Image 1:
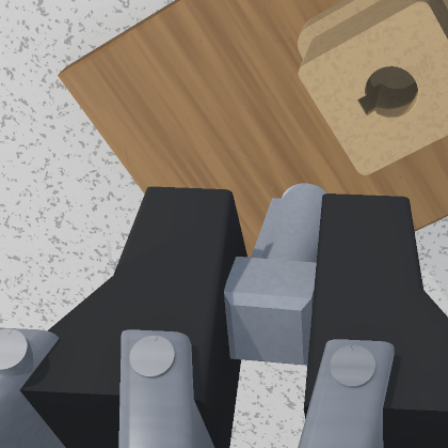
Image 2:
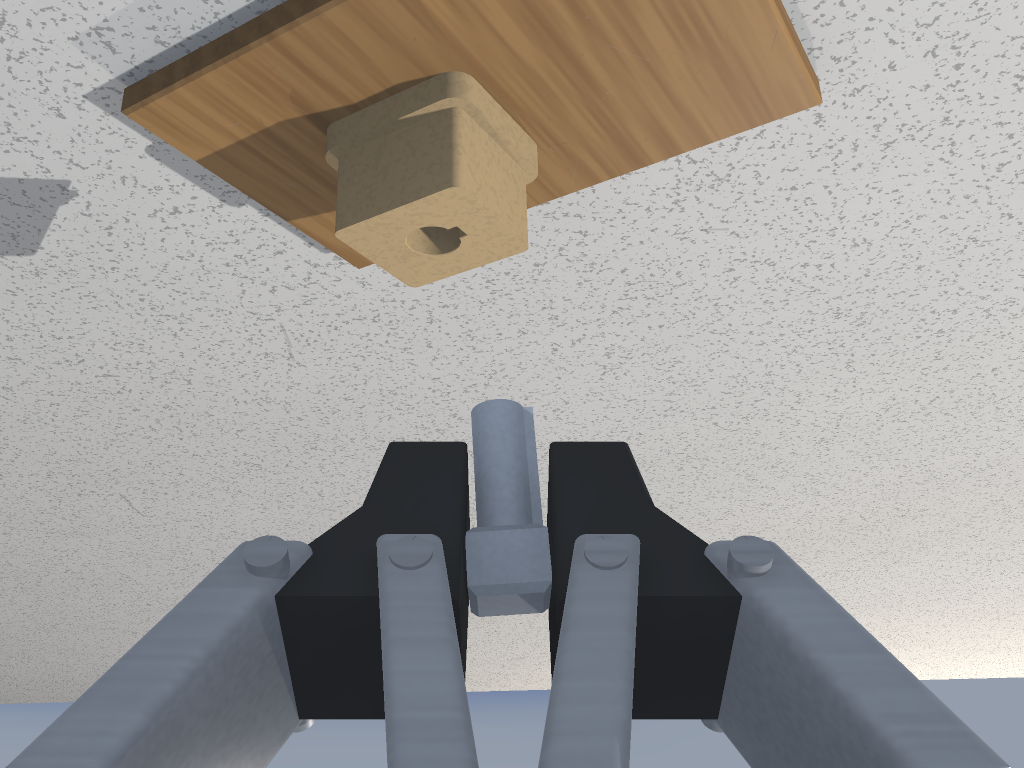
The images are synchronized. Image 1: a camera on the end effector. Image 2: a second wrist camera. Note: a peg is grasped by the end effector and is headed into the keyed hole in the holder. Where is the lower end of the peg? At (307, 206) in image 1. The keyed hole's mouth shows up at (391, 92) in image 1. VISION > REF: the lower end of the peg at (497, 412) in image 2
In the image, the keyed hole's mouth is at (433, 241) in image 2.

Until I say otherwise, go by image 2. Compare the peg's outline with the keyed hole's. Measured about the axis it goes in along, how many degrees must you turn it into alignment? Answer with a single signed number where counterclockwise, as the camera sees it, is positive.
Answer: +31.1 degrees
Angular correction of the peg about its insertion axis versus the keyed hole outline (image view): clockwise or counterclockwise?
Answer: counterclockwise
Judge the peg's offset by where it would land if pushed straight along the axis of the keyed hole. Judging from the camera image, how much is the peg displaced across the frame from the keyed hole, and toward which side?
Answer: 8.8 mm toward the right
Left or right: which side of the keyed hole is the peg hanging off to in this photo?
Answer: right
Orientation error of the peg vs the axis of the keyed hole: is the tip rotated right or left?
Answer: left
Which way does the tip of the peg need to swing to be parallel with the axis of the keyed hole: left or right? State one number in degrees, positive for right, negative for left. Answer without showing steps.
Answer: 2.0
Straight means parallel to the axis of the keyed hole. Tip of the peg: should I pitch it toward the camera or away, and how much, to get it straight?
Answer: Toward, 7.0°
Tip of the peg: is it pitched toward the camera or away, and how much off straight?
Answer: Away, 7.0°
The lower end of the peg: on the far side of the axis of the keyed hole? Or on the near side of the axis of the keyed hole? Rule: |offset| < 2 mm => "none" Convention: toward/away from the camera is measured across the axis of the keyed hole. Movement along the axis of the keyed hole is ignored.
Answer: near side
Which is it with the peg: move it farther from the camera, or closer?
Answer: Move it farther from the camera, 5.4 mm.
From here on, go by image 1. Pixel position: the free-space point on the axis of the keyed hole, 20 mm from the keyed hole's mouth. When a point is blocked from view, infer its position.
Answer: (382, 144)
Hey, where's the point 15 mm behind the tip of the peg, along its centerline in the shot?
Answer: (286, 274)
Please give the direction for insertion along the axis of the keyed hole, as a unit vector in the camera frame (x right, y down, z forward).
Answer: [0.09, -0.53, 0.84]
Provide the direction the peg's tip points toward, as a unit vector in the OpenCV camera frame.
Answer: [0.13, -0.62, 0.77]
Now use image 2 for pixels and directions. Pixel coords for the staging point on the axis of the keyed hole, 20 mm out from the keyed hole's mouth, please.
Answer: (432, 363)
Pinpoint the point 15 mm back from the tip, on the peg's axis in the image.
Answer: (504, 516)
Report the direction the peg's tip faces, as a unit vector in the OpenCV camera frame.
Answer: [-0.07, -0.86, 0.50]
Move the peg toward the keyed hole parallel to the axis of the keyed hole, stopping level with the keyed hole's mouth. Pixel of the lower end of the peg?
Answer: (493, 221)
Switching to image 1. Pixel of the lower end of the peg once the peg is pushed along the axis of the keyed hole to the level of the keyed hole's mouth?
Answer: (332, 121)
